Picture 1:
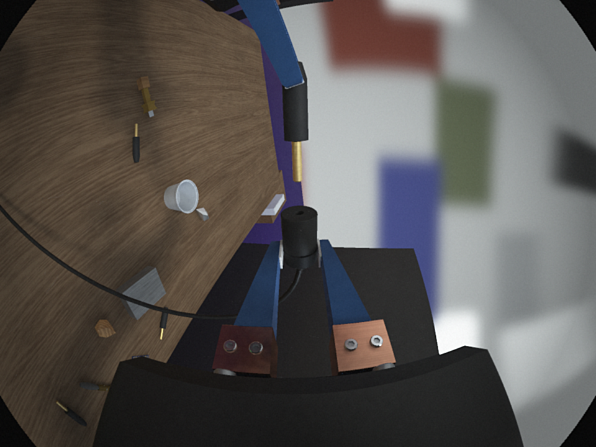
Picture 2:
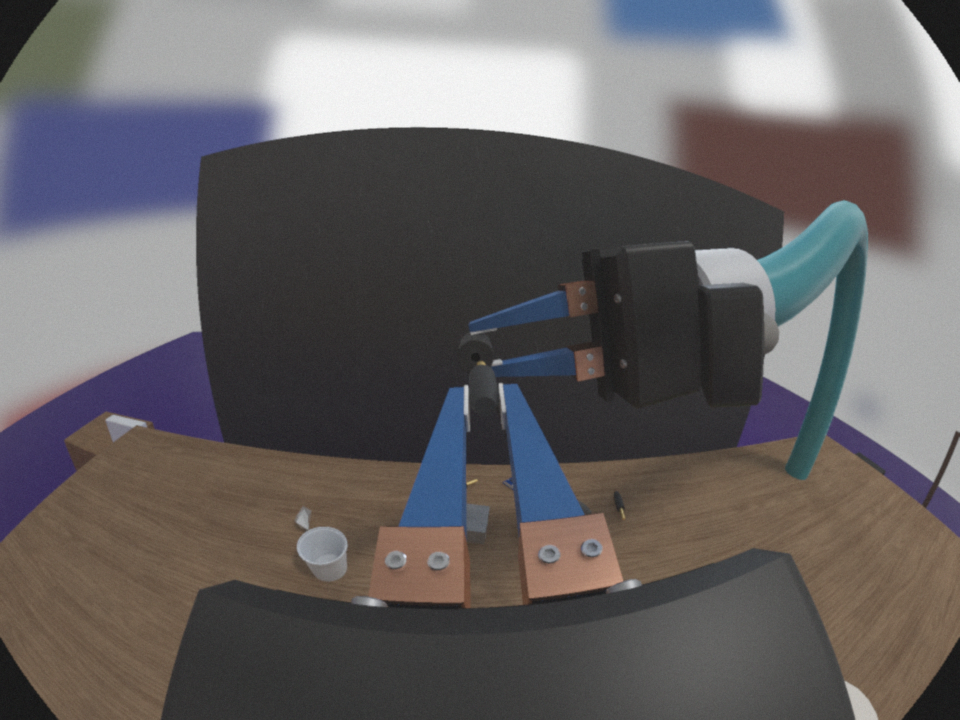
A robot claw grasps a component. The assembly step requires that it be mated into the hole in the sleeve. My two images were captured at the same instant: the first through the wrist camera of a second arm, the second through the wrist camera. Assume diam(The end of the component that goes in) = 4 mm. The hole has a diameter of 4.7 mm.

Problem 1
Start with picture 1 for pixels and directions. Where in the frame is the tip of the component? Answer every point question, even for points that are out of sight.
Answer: [297, 181]

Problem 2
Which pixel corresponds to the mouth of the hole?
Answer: [299, 212]

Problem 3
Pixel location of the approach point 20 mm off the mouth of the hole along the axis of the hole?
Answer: [297, 171]

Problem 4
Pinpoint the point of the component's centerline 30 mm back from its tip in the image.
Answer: [295, 111]

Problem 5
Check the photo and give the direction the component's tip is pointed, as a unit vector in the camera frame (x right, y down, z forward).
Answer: [0.03, 0.87, 0.49]

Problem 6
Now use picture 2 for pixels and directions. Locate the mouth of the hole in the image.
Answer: [475, 357]

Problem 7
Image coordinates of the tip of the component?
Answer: [480, 365]

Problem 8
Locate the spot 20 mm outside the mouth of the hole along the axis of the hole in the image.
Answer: [475, 367]

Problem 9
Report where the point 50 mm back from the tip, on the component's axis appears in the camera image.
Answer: [485, 406]

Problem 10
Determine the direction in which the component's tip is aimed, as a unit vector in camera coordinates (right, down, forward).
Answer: [-0.02, -0.23, 0.97]

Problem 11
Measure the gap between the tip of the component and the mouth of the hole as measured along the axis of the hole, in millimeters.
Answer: 16 mm

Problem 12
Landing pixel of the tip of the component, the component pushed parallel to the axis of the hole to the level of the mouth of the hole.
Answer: [480, 357]

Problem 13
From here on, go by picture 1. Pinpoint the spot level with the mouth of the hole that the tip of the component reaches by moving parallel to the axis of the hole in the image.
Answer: [298, 214]

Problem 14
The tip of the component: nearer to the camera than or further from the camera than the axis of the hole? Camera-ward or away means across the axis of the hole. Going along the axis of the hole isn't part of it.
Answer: nearer

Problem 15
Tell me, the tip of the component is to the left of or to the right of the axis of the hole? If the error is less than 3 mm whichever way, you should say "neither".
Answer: neither
